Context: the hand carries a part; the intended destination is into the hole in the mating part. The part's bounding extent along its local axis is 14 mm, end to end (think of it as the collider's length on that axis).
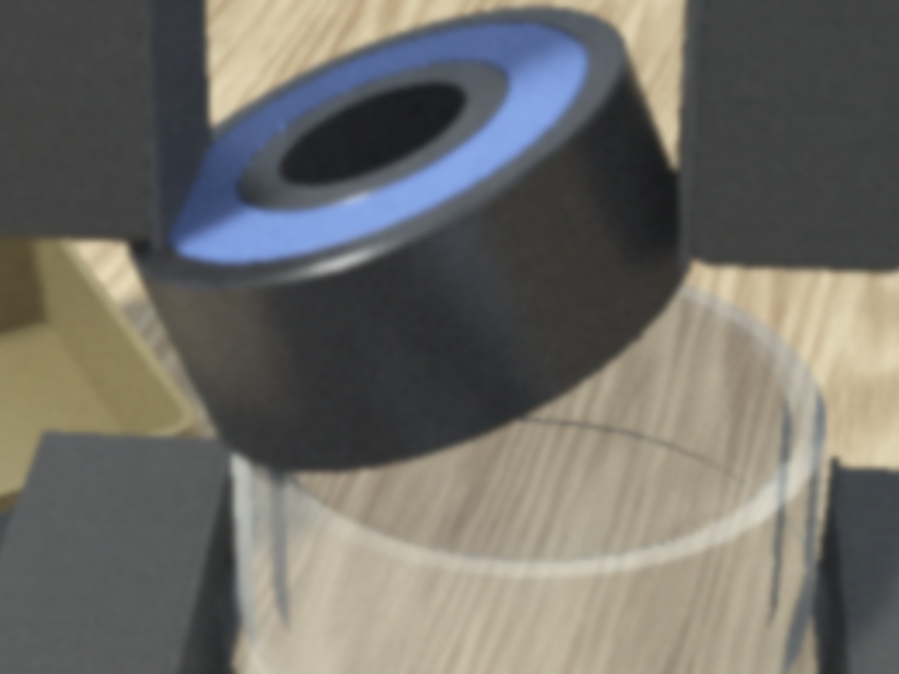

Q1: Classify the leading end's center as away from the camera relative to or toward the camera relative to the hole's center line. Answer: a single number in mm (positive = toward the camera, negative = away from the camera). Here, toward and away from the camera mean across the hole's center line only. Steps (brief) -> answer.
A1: Leading end at [450, 309], hole at [529, 396]
Gap along the axis ≈ 6.8 mm
Pushed straight in, it lands at [449, 393]
Its miss has a component of 1.9 px away from the camera
Scale that way ≈ 7.47 px/mm
Offset = 1.9 / 7.47 = 0.3 mm
=> -0.3

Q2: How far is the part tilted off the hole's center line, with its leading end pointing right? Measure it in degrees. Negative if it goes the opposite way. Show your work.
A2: Leading end at [450, 309]
10 mm back along its center line: [397, 188]
If it were straight, that would be at [450, 180]
The difference has a component of 53.8 px left
At about 14.66 px/mm, that's 53.8 / 14.66 = 3.7 mm
Its back end leans asin(3.7 / 10) = 22° that way, so its leading end points right
=> 22

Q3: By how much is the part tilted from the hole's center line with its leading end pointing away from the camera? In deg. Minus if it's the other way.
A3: 0

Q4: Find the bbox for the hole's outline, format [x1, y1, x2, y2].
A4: [267, 271, 791, 552]

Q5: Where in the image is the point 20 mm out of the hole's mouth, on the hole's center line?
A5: [535, 140]

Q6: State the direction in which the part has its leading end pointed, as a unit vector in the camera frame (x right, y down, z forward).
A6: [0.35, 0.87, 0.35]
